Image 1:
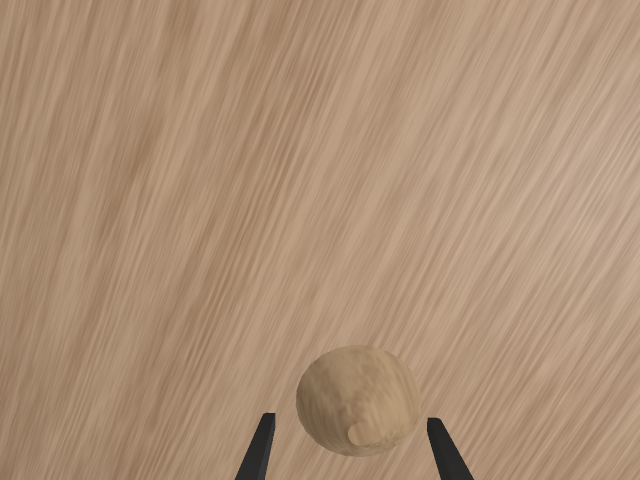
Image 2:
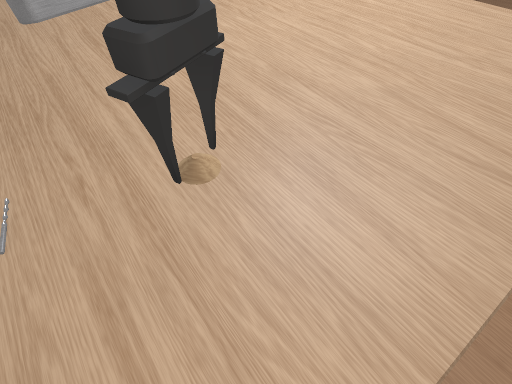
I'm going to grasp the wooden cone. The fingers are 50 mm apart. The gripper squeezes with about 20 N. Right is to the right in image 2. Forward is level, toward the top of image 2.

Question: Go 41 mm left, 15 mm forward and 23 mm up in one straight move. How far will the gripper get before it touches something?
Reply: All the way
